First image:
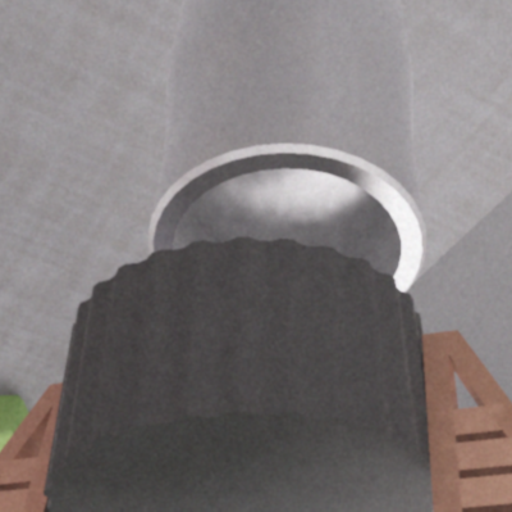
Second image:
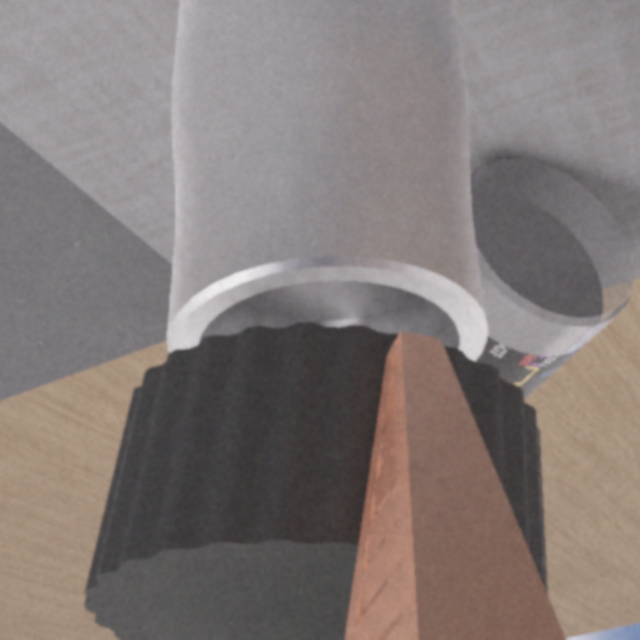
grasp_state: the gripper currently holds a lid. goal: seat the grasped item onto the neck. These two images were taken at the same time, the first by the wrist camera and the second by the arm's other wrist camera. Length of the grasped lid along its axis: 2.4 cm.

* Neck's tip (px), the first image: (288, 255)
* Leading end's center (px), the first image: (250, 342)
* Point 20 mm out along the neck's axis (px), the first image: (286, 357)
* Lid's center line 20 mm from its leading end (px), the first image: (248, 474)
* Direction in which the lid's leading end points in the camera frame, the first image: [-0.06, -0.74, 0.67]
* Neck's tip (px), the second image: (331, 352)
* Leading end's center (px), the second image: (337, 432)
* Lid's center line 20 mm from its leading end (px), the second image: (322, 591)
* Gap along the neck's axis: 15.1 mm
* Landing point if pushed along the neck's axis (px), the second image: (334, 330)
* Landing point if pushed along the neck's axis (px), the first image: (254, 266)
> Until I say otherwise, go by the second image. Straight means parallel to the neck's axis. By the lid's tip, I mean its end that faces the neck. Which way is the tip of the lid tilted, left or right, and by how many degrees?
Right, 6.7 degrees
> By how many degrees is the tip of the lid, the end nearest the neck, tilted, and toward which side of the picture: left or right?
6.7° to the right
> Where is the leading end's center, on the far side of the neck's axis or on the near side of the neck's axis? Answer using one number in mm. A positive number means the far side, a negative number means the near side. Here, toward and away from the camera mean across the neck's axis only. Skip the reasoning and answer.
-6.1
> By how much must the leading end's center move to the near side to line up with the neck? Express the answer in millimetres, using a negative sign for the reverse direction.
-6.1
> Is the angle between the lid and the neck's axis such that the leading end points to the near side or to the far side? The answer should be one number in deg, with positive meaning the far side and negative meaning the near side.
1.9
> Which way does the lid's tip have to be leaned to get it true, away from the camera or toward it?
Toward
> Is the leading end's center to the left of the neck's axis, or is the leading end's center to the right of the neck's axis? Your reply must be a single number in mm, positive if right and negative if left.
0.5
